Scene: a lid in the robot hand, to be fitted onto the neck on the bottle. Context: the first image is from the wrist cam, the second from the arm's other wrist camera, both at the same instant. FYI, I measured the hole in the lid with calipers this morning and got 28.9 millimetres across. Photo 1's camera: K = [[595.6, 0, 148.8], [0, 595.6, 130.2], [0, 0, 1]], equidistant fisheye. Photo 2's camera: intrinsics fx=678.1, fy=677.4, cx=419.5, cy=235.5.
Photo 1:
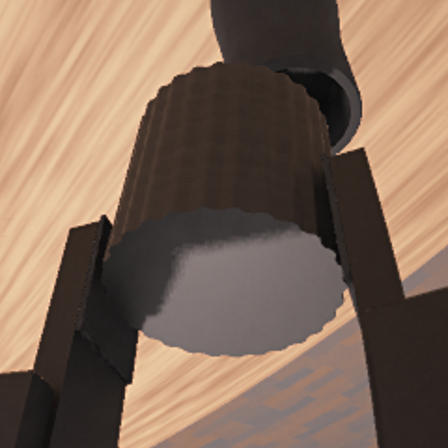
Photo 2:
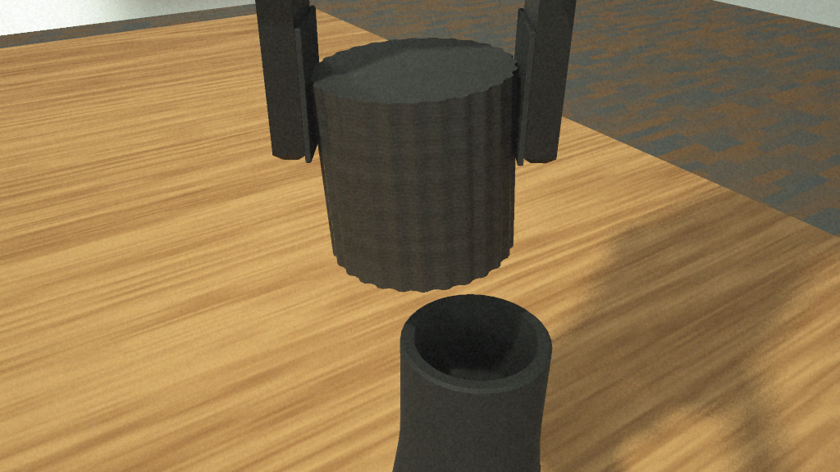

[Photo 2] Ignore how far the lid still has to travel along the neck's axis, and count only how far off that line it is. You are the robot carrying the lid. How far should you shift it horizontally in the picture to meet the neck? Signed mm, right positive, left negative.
+10 mm
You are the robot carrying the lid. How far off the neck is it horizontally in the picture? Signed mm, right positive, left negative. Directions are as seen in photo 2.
-10 mm
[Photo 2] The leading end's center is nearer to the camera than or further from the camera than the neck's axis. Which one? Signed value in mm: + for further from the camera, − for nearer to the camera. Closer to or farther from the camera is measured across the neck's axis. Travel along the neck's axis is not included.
9
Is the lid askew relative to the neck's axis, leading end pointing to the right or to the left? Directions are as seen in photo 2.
Right
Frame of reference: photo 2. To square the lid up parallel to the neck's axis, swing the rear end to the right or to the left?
Right
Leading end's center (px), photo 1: (233, 143)
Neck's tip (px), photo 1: (295, 117)
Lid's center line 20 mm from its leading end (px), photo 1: (227, 229)
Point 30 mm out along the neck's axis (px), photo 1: (313, 226)
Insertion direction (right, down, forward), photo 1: [0.10, -0.59, 0.80]
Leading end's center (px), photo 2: (422, 238)
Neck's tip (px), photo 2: (475, 337)
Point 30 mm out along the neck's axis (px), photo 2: (485, 189)
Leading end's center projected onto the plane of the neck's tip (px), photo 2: (421, 305)
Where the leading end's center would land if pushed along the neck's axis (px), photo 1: (232, 95)
